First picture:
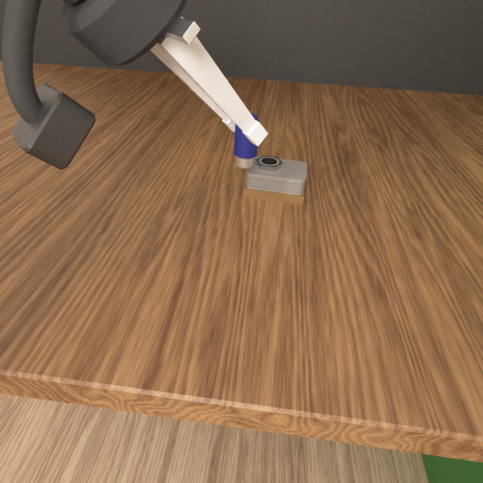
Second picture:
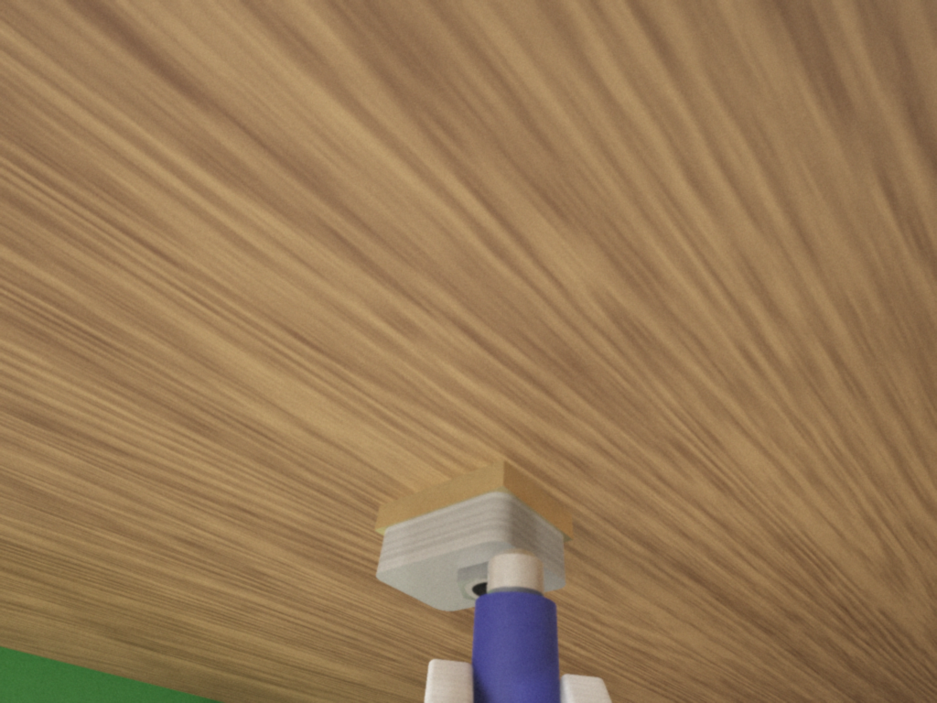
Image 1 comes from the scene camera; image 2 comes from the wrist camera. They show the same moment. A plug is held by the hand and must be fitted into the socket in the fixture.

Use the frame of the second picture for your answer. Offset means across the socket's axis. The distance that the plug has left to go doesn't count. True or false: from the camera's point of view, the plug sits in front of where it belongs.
True
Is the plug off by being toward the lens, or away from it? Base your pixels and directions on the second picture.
Toward the lens, 30.6 mm.
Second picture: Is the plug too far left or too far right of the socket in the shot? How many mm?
Right, 6.3 mm
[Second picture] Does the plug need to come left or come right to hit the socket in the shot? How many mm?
Left, 6.3 mm
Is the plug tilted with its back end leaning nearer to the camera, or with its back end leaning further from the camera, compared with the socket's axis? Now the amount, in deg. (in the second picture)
Further, 3°
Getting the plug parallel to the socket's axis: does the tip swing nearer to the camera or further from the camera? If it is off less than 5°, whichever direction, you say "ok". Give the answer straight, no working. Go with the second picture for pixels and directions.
ok
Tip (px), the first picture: (243, 166)
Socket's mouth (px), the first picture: (269, 161)
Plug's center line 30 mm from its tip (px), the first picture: (246, 137)
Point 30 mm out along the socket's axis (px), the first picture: (271, 133)
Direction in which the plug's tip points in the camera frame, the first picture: [-0.08, 0.80, 0.59]
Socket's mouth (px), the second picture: (495, 591)
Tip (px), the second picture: (515, 555)
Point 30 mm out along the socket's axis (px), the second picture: (491, 692)
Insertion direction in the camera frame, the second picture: [0.08, -0.70, 0.71]
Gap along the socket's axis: 0.5 mm
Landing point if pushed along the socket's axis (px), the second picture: (515, 554)
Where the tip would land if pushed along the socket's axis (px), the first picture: (243, 167)
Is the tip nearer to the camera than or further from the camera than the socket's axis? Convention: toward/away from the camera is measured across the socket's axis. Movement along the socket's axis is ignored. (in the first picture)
Nearer
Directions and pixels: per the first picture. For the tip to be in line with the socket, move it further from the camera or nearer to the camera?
Further
